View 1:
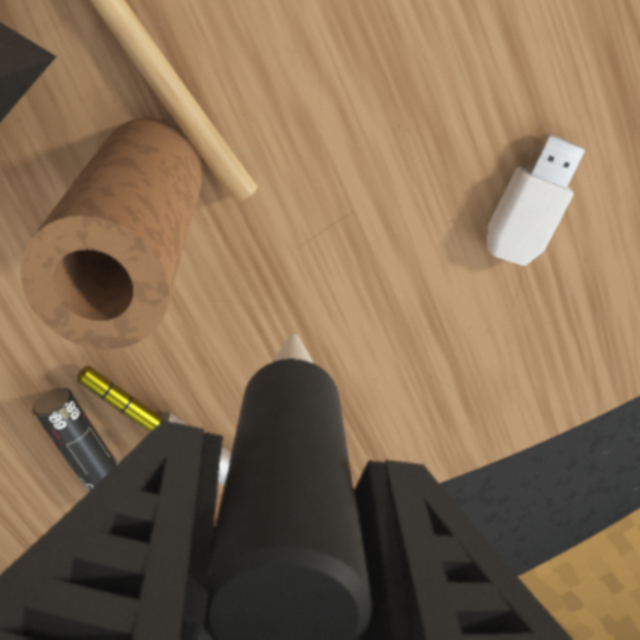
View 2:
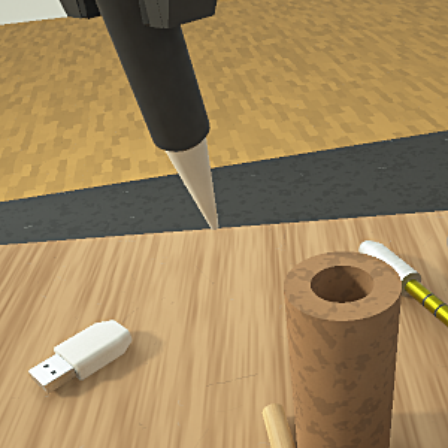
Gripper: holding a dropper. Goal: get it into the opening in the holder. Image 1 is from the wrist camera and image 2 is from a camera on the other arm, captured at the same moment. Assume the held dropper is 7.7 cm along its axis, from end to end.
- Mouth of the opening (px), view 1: (93, 286)
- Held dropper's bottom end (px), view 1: (293, 339)
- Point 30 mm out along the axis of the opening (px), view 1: (47, 381)
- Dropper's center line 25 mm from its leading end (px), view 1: (291, 389)
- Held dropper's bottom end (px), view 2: (214, 227)
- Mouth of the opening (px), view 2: (342, 283)
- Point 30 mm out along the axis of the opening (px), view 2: (341, 166)
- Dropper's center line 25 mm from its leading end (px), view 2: (187, 150)
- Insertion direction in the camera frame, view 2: [0.06, 0.76, 0.65]
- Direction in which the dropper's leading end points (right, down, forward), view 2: [0.13, 0.54, 0.83]
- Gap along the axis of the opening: 6.5 mm
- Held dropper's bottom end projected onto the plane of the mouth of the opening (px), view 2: (218, 248)
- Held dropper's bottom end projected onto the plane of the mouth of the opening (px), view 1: (292, 319)

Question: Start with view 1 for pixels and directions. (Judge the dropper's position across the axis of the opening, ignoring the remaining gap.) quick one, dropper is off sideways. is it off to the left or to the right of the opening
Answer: to the right

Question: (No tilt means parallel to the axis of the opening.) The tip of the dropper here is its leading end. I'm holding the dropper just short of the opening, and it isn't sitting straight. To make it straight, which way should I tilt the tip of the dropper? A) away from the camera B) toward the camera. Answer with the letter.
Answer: B

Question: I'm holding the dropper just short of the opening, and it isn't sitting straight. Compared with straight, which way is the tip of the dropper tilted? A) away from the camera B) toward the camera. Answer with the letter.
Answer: A

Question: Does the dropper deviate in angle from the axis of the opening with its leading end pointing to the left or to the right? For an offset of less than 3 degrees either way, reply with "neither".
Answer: Right

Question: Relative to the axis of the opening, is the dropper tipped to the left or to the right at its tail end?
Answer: Left

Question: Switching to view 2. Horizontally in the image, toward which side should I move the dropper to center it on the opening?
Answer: The right.

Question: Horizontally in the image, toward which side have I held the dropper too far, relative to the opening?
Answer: The left.

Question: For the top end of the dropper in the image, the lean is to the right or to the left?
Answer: left

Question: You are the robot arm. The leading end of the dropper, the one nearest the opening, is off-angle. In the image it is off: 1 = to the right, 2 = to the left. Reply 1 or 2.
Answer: 1
